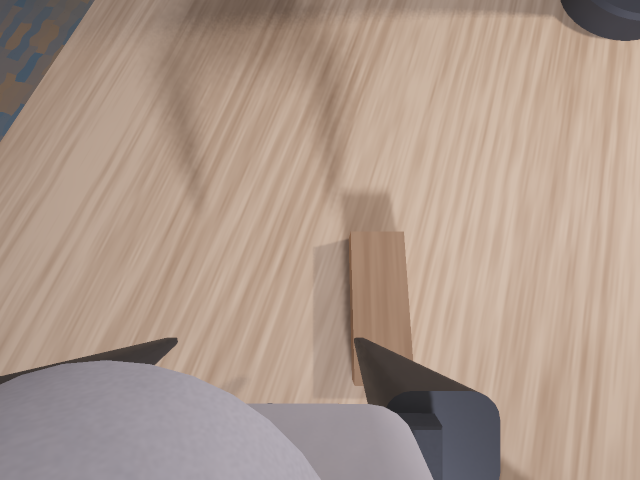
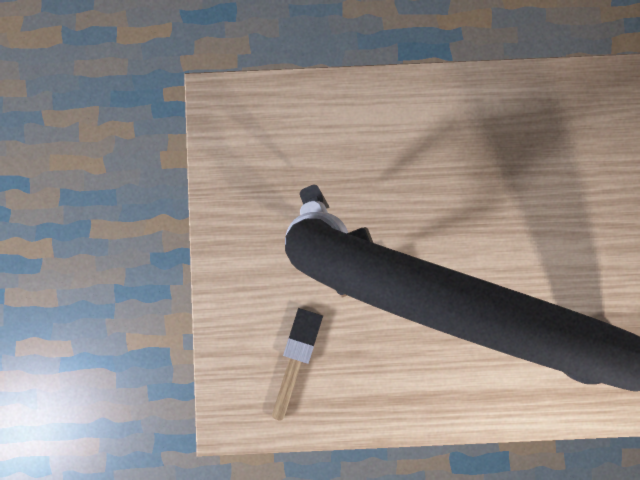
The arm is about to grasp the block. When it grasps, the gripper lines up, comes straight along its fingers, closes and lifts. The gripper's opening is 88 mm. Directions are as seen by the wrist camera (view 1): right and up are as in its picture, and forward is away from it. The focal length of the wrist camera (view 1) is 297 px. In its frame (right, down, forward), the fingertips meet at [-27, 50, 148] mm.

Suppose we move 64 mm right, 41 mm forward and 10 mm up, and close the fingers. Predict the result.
It's held firmly, and lifts cleanly.

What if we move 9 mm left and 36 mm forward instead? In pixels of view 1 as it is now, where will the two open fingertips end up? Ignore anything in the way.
[191, 320] and [332, 320]

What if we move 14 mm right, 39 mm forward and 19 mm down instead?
[229, 349] and [369, 349]
